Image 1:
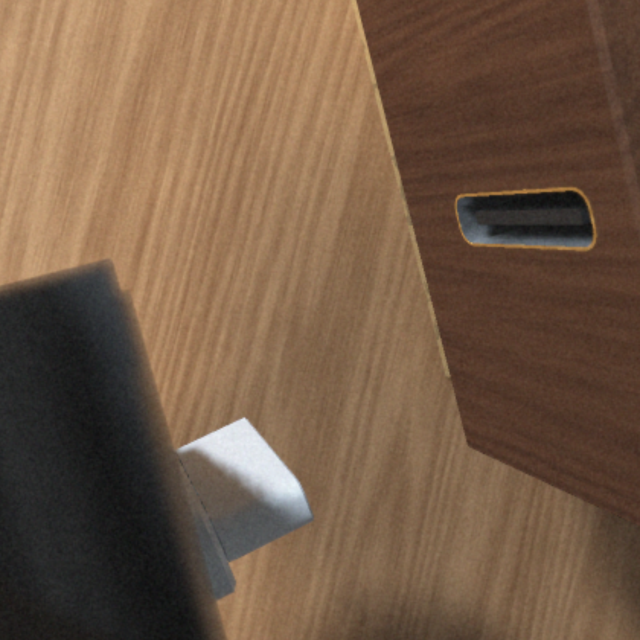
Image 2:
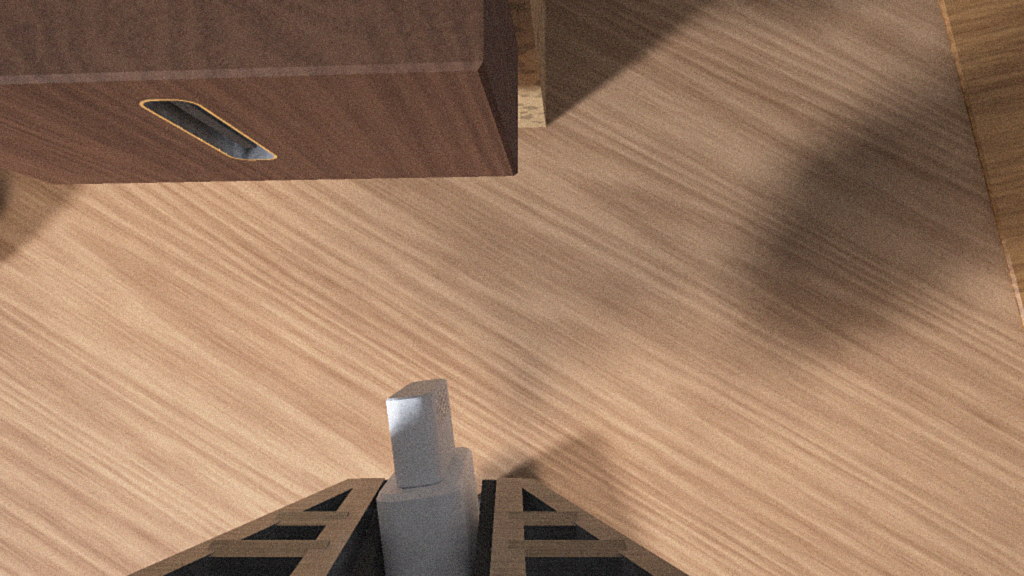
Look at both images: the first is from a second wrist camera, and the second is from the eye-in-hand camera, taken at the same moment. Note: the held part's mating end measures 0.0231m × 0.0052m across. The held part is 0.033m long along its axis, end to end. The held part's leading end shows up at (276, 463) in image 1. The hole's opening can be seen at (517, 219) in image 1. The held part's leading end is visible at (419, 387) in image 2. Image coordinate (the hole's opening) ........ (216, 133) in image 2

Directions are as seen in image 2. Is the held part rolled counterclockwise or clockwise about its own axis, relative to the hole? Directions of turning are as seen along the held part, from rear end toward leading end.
Clockwise
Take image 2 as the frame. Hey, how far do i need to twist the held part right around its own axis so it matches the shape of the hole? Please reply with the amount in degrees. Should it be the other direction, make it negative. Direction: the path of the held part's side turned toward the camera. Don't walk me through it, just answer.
-5
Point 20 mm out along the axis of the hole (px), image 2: (210, 311)
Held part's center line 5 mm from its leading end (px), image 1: (237, 482)
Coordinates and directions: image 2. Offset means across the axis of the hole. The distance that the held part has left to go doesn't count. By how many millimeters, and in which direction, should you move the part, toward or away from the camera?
6 mm toward the camera
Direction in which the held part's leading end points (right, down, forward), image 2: [-0.13, -0.99, 0.04]
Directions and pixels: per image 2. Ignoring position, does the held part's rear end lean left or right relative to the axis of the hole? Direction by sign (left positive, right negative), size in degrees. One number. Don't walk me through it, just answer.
-8
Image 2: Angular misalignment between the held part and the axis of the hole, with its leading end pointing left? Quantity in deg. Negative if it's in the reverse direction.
8
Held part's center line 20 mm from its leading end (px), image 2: (439, 549)
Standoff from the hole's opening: 29 mm
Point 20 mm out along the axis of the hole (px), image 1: (345, 274)
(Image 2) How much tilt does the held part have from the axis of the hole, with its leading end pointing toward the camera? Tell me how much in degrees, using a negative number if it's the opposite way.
1
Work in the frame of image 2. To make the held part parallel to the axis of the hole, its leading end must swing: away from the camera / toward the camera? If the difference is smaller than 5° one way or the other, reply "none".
none
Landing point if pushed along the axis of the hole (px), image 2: (421, 158)
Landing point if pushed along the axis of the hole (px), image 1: (493, 384)
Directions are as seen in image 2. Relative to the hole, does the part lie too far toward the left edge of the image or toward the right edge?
It lies too far toward the right edge.
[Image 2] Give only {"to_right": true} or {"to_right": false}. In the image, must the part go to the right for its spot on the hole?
{"to_right": false}
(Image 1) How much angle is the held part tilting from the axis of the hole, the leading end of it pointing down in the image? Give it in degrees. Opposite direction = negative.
-6
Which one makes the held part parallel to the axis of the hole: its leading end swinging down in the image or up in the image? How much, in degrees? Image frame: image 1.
Down, 6°
